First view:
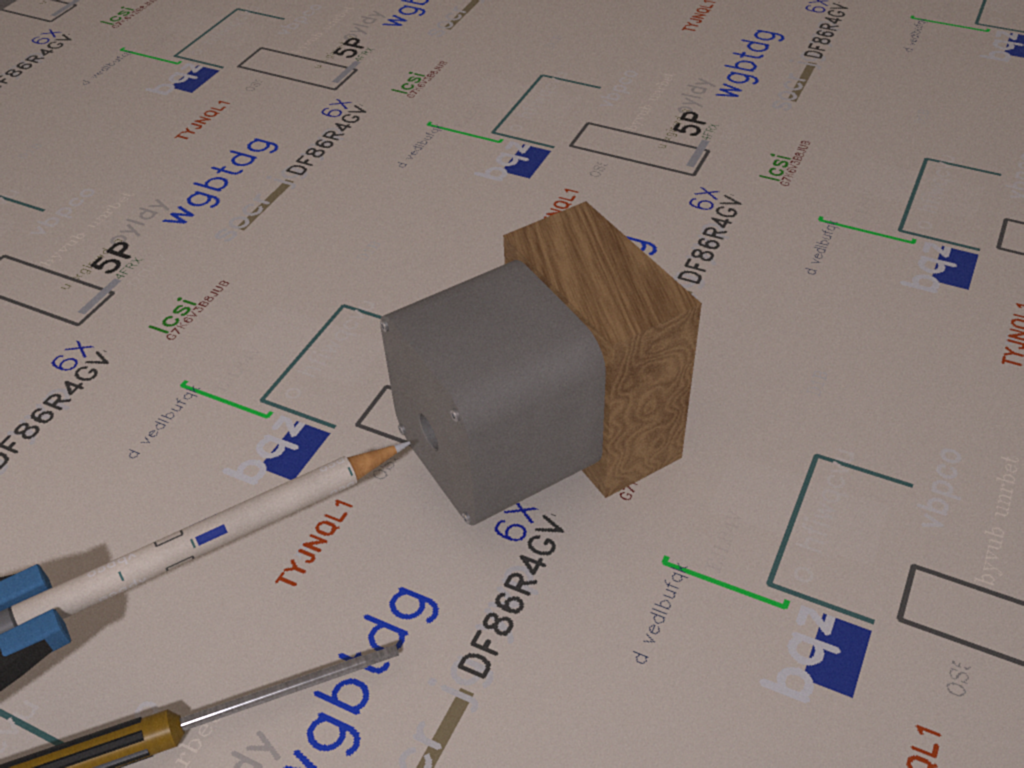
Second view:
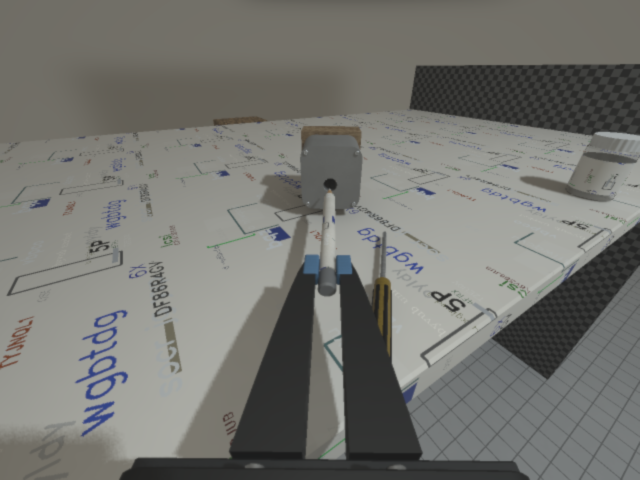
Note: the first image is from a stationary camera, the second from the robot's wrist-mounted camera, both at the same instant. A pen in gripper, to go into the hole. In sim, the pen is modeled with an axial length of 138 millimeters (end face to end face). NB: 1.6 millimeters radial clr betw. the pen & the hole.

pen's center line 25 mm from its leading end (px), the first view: [338, 475]
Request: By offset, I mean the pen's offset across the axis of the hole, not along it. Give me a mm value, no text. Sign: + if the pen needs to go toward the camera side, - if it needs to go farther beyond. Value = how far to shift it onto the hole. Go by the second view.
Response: 1
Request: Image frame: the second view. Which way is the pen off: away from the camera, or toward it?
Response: away
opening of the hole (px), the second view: [330, 185]
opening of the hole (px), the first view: [428, 432]
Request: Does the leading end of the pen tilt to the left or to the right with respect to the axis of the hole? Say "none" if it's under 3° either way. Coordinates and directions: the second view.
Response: none
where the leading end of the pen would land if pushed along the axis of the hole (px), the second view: [329, 186]
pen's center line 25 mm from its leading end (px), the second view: [329, 199]
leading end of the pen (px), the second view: [329, 189]
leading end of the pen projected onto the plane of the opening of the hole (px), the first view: [428, 434]
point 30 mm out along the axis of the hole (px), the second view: [330, 197]
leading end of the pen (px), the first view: [409, 442]
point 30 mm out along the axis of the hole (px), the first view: [344, 471]
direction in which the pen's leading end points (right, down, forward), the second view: [0.02, -0.53, 0.84]
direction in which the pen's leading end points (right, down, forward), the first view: [0.86, -0.39, 0.33]
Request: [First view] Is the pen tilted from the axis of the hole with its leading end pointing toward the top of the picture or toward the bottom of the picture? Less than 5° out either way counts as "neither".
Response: neither
